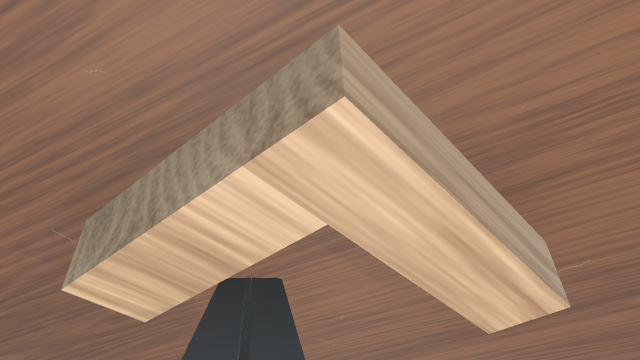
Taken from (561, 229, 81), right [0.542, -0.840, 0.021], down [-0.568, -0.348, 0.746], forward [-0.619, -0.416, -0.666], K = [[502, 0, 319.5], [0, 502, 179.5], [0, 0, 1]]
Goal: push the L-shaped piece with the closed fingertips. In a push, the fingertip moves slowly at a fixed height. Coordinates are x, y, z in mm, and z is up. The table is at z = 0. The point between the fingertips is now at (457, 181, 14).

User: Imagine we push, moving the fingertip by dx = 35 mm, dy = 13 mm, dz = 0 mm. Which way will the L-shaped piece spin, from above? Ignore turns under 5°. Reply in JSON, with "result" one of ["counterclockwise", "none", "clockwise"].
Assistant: {"result": "clockwise"}
